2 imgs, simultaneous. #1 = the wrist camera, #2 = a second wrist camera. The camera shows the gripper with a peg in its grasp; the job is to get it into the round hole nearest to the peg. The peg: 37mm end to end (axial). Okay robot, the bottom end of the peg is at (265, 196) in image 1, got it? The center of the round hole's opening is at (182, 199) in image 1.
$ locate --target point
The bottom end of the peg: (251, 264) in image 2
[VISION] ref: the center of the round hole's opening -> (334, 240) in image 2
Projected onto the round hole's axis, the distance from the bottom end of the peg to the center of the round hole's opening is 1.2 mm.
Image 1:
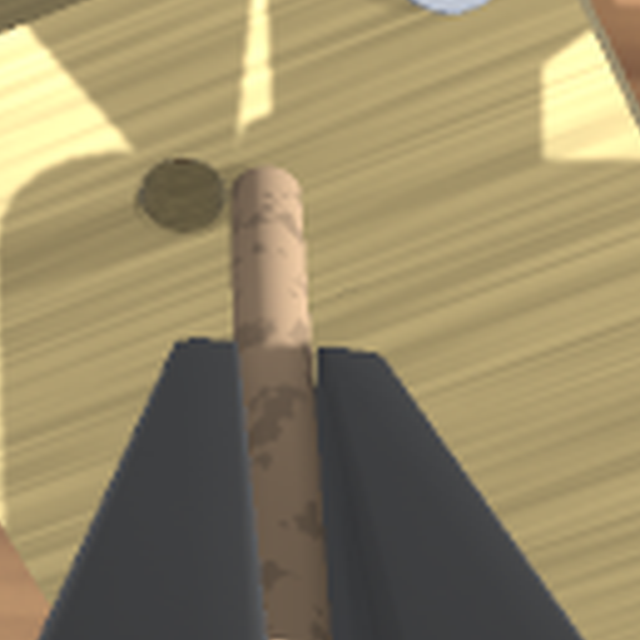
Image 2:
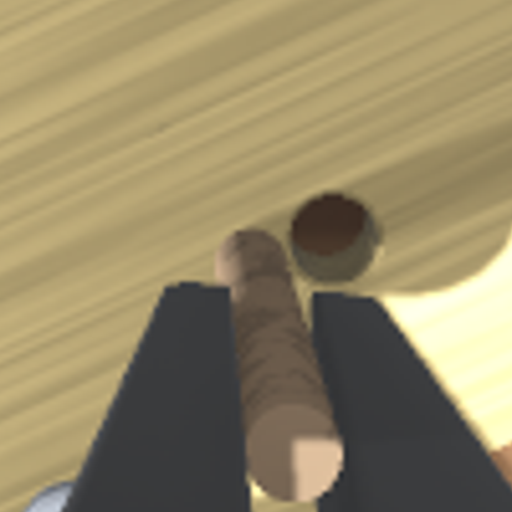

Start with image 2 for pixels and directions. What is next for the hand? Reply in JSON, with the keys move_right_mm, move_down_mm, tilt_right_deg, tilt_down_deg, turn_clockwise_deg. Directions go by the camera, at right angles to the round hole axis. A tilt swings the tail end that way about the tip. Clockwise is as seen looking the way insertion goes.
{"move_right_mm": 4.9, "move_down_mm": -1.1, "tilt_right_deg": 0, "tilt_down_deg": 0, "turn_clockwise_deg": 0}
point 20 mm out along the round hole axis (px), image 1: (179, 420)
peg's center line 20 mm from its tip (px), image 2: (270, 353)
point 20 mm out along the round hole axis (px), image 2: (367, 327)
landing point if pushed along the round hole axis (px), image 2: (250, 260)
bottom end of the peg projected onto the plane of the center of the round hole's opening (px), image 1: (264, 184)

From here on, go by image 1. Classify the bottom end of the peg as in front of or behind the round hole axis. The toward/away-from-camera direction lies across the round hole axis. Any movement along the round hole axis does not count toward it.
in front

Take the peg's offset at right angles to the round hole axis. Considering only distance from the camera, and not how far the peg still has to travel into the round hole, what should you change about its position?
Move it farther from the camera
